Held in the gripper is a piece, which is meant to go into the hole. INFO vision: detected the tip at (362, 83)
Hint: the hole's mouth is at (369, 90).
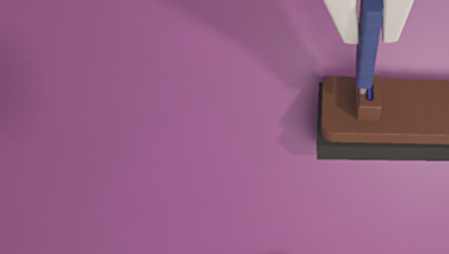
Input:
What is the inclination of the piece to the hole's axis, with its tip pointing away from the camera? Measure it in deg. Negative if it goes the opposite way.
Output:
2

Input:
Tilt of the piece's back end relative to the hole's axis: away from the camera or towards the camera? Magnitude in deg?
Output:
2 deg towards

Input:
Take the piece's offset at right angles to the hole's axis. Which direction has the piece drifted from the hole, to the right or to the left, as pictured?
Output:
It has drifted to the left.

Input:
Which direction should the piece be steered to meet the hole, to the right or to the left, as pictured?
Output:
It should be steered to the right.

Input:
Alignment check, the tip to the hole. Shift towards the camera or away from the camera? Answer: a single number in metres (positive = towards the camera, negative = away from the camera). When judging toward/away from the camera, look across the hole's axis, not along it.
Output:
0.000

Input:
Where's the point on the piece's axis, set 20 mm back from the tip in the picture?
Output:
(366, 47)

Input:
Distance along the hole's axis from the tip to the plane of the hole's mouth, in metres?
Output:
0.003 m

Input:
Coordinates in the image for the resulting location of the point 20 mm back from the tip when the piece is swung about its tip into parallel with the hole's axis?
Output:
(367, 45)

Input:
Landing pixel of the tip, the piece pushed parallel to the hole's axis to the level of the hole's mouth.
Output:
(361, 89)
